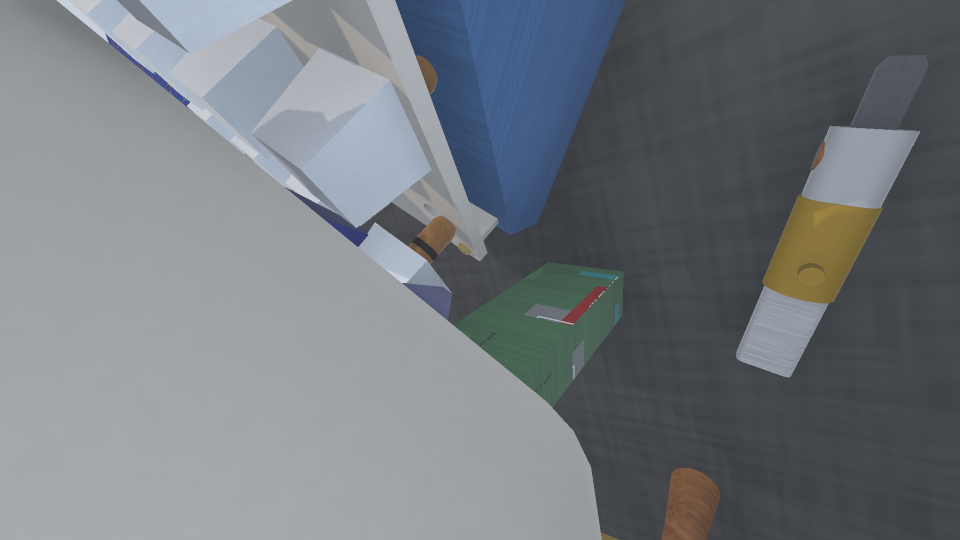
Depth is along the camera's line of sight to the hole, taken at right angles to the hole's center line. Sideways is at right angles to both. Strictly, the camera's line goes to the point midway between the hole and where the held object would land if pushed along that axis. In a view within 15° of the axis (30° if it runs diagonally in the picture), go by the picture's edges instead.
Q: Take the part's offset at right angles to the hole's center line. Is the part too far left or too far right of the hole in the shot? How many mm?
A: Right, 5 mm
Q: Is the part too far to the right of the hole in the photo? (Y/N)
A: Y
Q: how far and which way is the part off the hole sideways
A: 5 mm right
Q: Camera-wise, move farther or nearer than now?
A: Farther
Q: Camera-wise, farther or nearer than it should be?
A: Nearer
